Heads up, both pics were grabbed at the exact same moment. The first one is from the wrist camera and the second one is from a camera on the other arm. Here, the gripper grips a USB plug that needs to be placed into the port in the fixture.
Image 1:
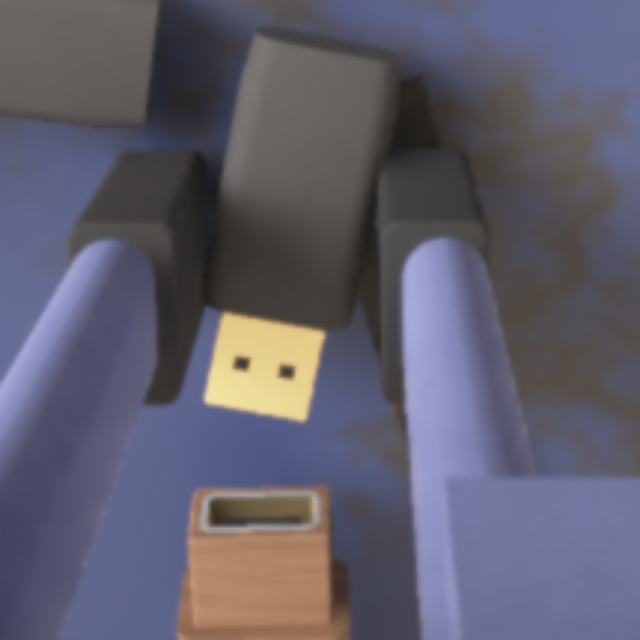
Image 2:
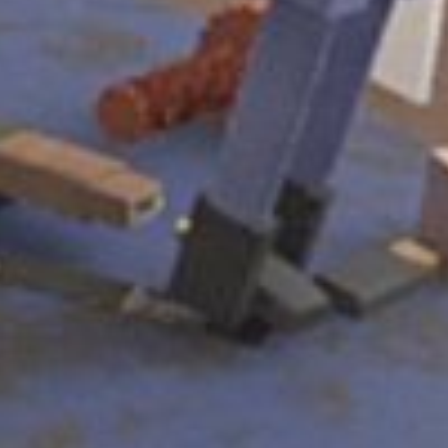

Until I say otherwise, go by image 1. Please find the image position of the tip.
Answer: [256, 404]

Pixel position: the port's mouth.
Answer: [260, 511]

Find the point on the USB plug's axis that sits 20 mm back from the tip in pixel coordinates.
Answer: [288, 244]

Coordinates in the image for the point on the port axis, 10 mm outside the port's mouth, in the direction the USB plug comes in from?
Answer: [257, 441]

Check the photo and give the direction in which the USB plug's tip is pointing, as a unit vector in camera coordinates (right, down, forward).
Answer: [-0.20, 0.97, 0.16]

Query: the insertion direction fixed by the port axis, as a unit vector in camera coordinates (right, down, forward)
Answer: [0.02, 0.94, 0.33]

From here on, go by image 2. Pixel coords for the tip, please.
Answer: [189, 225]

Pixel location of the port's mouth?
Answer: [144, 207]

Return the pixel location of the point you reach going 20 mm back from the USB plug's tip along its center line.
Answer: [242, 265]

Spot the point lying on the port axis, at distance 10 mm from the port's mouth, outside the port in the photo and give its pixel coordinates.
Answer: [175, 218]

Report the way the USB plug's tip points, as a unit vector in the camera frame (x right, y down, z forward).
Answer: [-0.57, -0.58, 0.58]

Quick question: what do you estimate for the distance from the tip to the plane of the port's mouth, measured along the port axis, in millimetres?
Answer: 14.7 mm

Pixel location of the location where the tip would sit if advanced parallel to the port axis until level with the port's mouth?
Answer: [144, 209]

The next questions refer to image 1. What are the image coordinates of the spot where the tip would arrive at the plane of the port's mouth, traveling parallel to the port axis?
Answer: [261, 506]

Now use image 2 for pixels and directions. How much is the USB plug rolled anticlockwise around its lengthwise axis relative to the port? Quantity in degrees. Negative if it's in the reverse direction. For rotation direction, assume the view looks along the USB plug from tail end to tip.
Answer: -1.5

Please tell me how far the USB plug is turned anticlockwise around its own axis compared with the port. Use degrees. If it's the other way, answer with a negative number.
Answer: -1.5

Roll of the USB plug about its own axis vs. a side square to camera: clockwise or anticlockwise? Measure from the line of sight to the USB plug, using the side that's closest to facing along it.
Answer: Anticlockwise

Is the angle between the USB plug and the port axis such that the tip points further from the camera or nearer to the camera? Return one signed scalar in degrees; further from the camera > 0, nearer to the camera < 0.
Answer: 6.9

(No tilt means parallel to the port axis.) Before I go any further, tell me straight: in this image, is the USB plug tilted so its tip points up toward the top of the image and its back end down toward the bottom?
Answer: Yes

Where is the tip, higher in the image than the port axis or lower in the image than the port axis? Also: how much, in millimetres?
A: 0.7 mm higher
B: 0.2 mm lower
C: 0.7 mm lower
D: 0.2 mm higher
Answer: C
